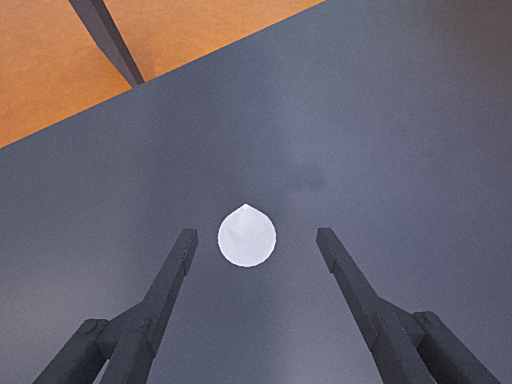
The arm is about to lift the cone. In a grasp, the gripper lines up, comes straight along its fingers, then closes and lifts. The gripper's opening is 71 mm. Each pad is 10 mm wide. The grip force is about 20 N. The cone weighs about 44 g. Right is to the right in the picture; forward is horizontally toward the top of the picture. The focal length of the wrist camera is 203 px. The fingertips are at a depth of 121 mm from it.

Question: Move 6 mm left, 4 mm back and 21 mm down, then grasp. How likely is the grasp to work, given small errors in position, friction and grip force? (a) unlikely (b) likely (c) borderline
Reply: a

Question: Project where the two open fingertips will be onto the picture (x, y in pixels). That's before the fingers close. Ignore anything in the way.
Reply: (195, 247) and (299, 246)

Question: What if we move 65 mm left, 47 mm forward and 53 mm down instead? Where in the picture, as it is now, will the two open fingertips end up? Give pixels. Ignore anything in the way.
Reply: (146, 196) and (224, 196)
